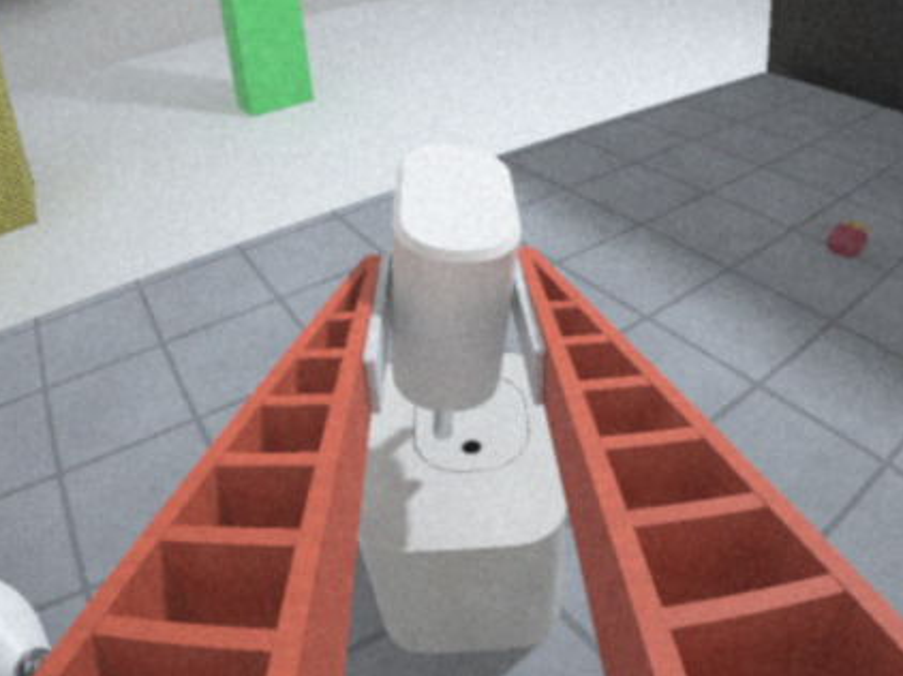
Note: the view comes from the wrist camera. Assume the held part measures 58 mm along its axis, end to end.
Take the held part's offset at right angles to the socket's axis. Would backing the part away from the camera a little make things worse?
No

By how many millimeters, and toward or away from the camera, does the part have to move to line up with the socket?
4 mm away from the camera.

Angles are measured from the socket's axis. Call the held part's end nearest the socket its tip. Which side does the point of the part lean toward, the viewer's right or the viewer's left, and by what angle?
The viewer's left, 7°

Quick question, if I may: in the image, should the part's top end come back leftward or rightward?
It should come back 7° leftward.

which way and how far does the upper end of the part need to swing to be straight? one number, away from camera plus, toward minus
+6°

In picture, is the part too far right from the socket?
No
